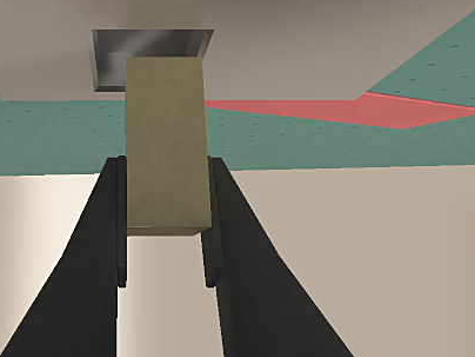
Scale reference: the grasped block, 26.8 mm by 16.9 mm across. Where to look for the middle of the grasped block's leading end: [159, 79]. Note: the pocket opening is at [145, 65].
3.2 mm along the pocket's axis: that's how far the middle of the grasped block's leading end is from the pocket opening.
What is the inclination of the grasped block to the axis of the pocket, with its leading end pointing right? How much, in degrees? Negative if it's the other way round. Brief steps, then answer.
Leading end at [159, 79]
30 mm back along its center line: [163, 200]
If it were straight, that would be at [162, 200]
The difference has a component of 0.3 px right
At about 4.35 px/mm, that's 0.3 / 4.35 = 0.1 mm
Its tail end leans asin(0.1 / 30) = 0° that way
Answer: 0

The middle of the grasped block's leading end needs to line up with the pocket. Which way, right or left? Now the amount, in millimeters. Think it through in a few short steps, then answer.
Leading end at [159, 79], pocket at [145, 65]
Gap along the axis ≈ 3.2 mm
Pushed straight in, it lands at [159, 67]
Its miss has a component of 13.5 px right
Scale that way ≈ 4.01 px/mm
Offset = 13.5 / 4.01 = 3.4 mm
Answer: left, 3.4 mm

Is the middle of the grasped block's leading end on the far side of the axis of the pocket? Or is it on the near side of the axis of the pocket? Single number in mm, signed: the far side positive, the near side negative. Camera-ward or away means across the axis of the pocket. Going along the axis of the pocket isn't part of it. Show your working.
Leading end at [159, 79], pocket at [145, 65]
Gap along the axis ≈ 3.2 mm
Pushed straight in, it lands at [159, 67]
Its miss has a component of 2.8 px to the far side
Scale that way ≈ 1.61 px/mm
Offset = 2.8 / 1.61 = 1.7 mm
Answer: +1.7

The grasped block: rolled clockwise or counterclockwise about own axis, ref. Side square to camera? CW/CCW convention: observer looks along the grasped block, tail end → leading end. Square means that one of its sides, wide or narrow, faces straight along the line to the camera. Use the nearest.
clockwise

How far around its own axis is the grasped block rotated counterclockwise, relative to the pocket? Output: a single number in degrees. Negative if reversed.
0

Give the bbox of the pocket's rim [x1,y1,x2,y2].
[91, 32, 207, 90]

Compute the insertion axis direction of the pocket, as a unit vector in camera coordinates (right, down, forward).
[0.00, -0.95, 0.31]

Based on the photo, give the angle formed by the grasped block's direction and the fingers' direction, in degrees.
19°

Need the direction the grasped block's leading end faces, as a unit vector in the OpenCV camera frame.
[0.00, -0.95, 0.30]

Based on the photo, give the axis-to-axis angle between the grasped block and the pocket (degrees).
0°
